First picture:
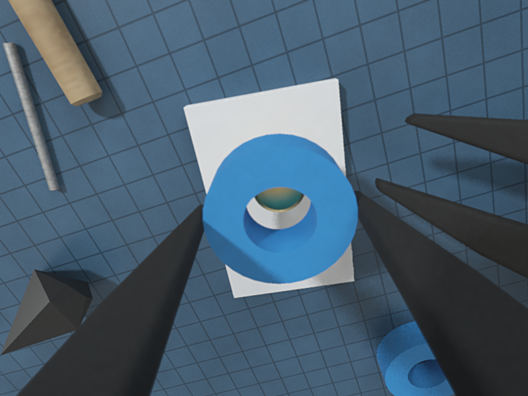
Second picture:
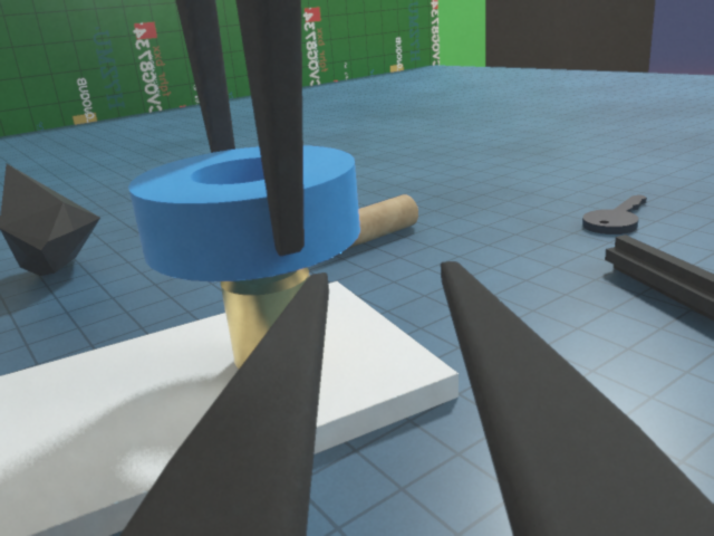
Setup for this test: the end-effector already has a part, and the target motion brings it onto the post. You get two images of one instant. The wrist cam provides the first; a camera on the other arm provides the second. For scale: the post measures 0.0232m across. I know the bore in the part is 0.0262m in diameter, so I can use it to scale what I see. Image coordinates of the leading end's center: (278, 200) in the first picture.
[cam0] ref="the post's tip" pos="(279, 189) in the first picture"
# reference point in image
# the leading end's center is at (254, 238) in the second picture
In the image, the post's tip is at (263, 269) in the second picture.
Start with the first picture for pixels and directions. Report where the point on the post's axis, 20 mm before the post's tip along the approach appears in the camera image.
(281, 210)
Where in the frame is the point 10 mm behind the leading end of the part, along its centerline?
(279, 211)
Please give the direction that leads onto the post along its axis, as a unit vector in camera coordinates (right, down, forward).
[0.00, -0.41, 0.91]
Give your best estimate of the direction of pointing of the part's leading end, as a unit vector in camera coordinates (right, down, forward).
[0.00, -0.40, 0.92]
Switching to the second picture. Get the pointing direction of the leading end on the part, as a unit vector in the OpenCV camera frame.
[0.08, 0.92, 0.38]
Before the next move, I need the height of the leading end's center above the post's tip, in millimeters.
9
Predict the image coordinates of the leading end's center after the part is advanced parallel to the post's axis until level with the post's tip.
(259, 269)
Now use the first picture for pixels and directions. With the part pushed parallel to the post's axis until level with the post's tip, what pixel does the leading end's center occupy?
(277, 192)
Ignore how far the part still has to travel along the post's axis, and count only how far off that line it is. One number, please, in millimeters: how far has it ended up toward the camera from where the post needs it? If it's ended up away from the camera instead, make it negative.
-1 mm
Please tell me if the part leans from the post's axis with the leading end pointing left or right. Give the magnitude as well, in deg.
0 deg
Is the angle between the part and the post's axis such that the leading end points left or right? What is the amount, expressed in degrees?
0 deg
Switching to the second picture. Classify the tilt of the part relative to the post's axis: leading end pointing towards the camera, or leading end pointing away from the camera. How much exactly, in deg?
0 deg
